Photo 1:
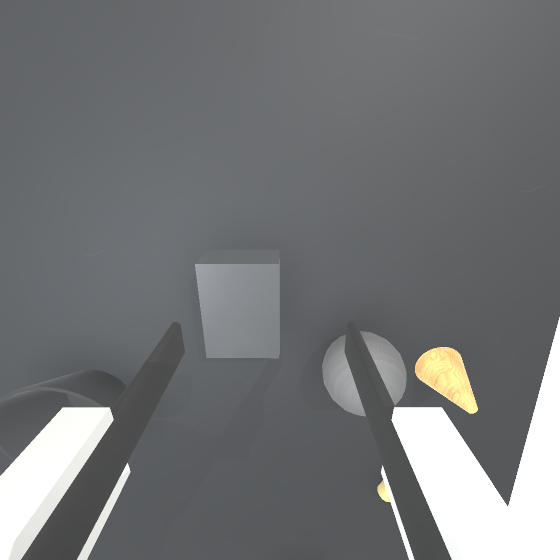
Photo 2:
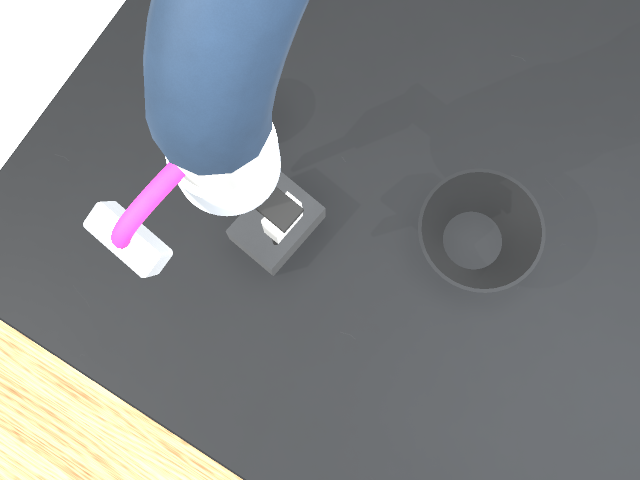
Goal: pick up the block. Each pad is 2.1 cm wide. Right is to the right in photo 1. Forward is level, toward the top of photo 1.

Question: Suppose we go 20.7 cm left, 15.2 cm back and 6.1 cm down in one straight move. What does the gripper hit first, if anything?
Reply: The bowl
